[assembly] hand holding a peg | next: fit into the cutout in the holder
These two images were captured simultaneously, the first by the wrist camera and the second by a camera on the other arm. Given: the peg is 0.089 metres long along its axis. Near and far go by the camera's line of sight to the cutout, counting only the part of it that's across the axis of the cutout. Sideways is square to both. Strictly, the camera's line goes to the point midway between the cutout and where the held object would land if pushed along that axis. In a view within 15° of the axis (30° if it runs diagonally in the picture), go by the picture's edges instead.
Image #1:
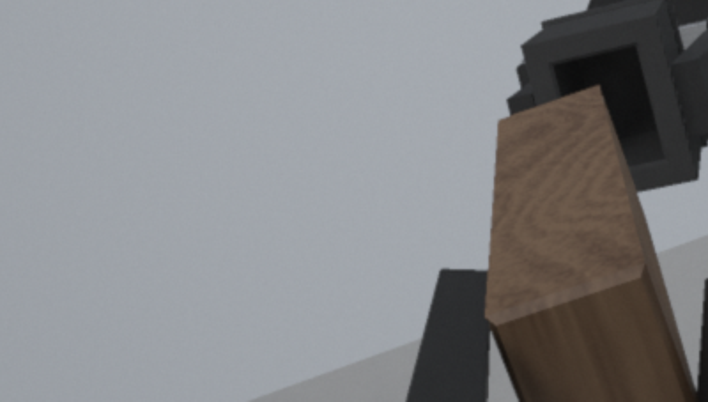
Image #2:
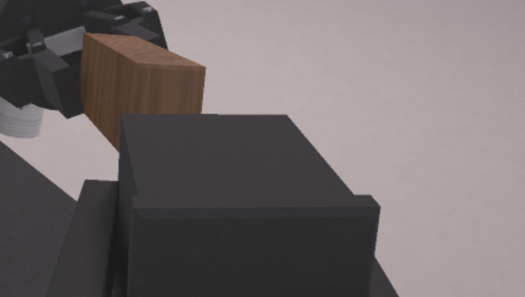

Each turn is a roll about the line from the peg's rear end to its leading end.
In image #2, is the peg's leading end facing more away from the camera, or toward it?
Toward
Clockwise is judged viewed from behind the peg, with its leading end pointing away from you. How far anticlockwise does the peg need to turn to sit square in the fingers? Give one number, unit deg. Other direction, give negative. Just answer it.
-22
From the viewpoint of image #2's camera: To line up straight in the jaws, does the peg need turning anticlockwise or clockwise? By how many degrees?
Anticlockwise, 22°
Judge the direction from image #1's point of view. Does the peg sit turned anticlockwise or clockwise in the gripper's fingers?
Anticlockwise
